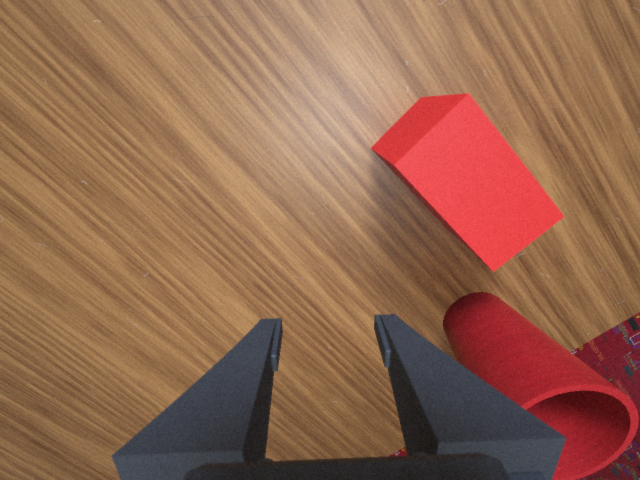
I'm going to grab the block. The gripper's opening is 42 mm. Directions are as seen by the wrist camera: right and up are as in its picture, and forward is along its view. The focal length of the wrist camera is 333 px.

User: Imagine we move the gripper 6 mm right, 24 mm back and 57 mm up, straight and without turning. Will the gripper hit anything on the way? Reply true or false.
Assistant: false

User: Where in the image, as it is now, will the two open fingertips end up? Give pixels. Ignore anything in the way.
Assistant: [290, 192] and [398, 188]
